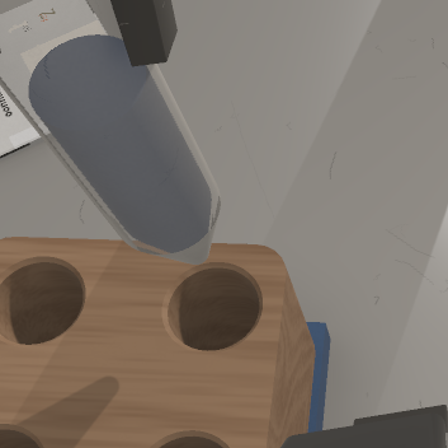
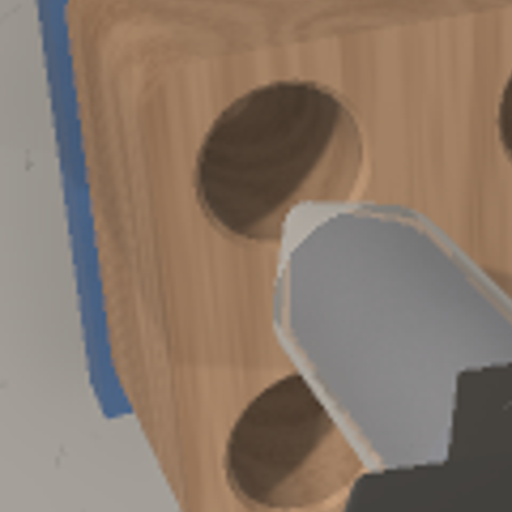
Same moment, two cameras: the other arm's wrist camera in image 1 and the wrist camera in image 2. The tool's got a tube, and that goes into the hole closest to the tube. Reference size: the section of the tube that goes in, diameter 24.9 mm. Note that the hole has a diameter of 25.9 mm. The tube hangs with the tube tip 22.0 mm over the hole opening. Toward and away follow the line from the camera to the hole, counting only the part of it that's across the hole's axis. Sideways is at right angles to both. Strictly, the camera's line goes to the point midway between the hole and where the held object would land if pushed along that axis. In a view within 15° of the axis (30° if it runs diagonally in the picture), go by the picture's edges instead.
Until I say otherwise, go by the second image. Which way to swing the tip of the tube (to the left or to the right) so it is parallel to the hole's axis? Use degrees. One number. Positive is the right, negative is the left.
1
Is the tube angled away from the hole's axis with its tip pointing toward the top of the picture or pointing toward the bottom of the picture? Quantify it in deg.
up, 1°
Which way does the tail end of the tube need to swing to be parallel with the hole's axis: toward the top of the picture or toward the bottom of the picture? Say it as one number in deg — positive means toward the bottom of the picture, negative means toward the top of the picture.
-1
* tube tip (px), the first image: (196, 254)
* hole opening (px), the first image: (212, 306)
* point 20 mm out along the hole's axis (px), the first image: (191, 272)
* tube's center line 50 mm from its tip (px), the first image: (118, 129)
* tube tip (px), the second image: (305, 221)
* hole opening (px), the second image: (286, 167)
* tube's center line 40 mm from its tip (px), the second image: (421, 359)
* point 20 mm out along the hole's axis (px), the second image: (330, 217)
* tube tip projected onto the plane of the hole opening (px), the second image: (258, 165)
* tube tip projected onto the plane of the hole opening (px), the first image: (219, 292)
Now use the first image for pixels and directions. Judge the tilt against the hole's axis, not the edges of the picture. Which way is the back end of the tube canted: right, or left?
It's canted left.
